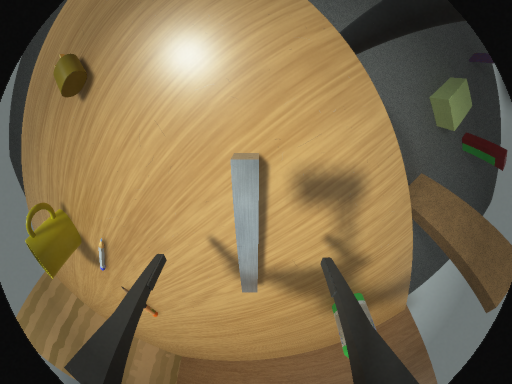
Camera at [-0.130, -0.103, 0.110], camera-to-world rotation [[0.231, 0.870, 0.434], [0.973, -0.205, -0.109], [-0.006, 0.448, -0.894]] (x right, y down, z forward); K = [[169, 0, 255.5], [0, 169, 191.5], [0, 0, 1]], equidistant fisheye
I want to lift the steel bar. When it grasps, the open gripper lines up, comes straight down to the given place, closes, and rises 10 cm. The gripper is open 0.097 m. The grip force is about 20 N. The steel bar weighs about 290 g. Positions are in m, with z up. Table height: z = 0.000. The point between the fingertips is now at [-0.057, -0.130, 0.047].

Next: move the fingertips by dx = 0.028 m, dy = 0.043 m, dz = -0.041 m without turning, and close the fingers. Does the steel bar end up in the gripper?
No.
